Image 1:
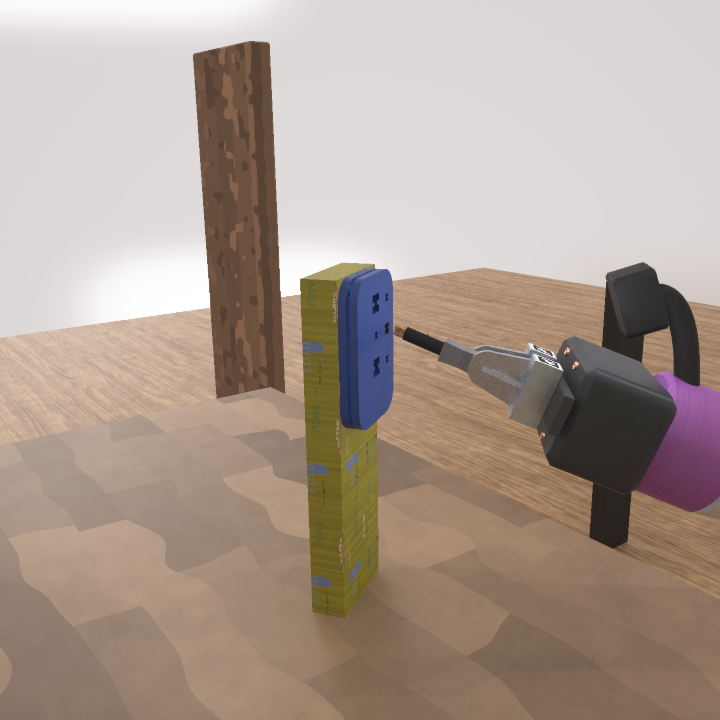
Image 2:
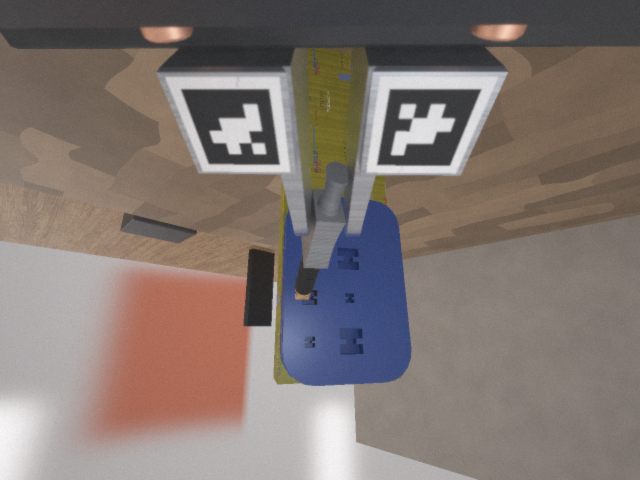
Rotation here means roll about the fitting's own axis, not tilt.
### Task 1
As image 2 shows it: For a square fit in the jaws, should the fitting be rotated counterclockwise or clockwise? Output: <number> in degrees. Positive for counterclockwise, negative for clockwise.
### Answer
-7
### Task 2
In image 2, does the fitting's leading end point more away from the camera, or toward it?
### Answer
Away
